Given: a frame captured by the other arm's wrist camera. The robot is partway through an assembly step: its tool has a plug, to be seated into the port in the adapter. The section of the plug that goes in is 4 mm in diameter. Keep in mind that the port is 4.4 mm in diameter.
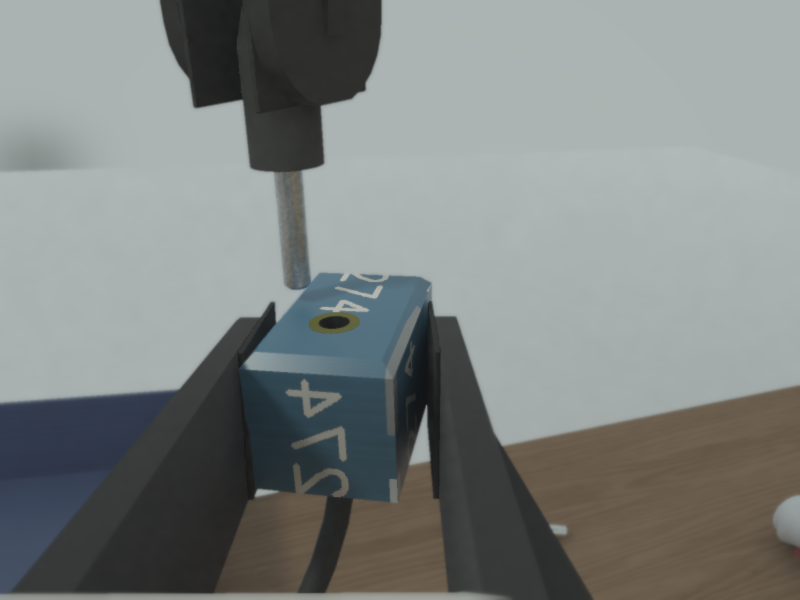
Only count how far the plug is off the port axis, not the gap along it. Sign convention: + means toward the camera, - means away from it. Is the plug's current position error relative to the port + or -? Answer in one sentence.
The error is -.
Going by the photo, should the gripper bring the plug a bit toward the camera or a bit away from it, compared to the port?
A bit toward the camera, 9.2 mm.
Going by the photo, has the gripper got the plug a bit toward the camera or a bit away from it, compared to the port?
A bit away from the camera, 9.2 mm.
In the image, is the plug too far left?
Yes
